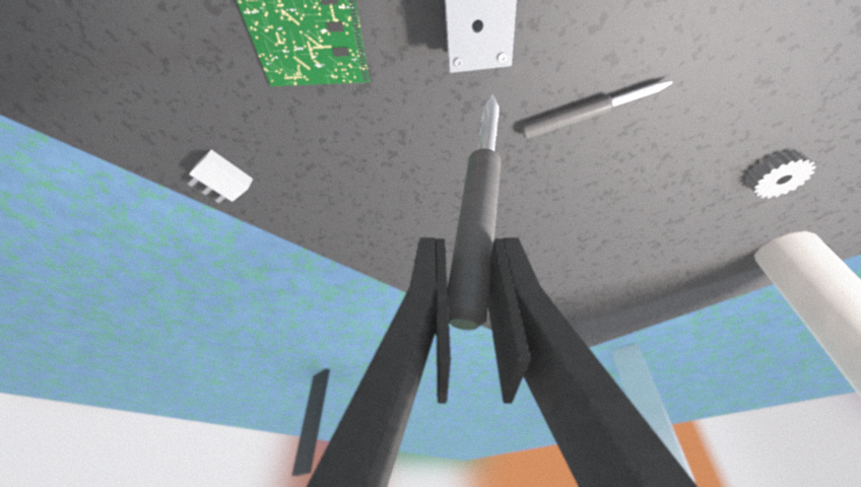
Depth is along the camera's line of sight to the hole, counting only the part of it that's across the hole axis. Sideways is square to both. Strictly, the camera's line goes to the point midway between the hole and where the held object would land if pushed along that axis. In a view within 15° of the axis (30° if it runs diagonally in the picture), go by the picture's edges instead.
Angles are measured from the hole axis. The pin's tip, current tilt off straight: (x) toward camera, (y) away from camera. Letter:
x

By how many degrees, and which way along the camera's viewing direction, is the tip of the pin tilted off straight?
2° toward the camera

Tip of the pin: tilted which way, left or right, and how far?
12° to the right

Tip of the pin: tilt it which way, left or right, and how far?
12° to the left

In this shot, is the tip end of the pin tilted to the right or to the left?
It's tilted to the right.

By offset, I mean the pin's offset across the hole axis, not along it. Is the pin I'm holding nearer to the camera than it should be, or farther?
It's farther than it should be.

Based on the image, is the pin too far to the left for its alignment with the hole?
Yes

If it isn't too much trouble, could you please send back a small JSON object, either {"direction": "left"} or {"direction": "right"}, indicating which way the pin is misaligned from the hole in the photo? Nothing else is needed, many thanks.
{"direction": "left"}

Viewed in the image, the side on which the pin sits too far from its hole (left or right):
Left
